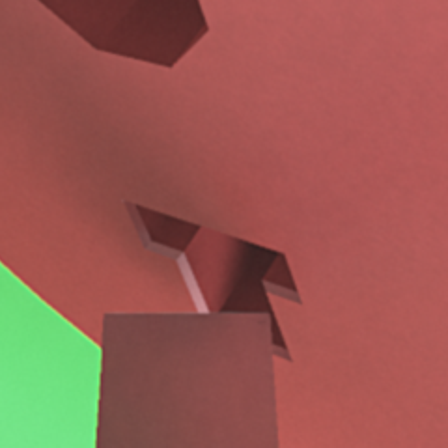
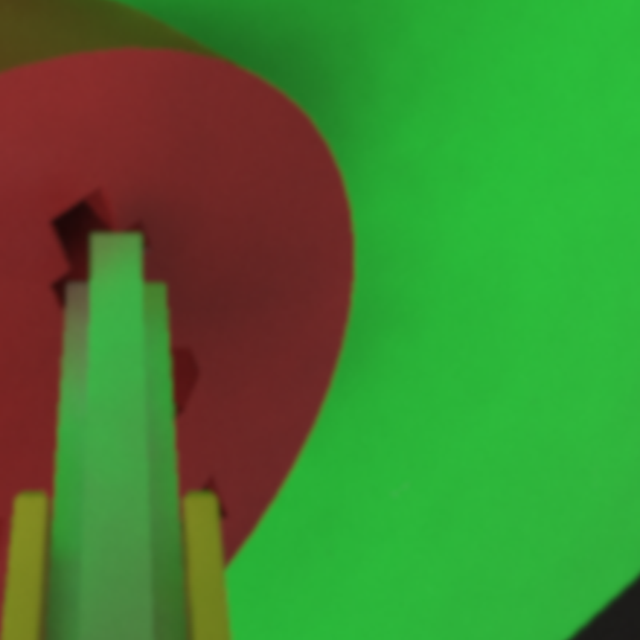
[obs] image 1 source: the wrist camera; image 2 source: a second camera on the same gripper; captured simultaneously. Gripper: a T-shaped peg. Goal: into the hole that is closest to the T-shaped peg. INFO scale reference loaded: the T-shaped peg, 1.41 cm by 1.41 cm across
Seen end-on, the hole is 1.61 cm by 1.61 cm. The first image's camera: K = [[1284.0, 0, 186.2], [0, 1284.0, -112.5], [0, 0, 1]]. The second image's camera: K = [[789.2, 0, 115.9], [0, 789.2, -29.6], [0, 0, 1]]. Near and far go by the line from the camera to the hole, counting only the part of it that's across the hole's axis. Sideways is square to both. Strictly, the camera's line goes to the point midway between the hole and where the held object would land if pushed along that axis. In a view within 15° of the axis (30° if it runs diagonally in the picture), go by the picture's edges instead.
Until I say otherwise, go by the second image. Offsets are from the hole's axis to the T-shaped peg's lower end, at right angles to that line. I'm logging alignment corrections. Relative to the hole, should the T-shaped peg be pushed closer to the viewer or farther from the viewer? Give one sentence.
It should be pushed farther from the viewer.
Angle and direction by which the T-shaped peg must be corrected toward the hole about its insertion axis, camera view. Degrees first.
15° counterclockwise
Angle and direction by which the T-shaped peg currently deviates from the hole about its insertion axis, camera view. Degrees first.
15° clockwise
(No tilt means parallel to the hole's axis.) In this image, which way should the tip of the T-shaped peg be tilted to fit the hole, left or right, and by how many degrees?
Left, 33 degrees
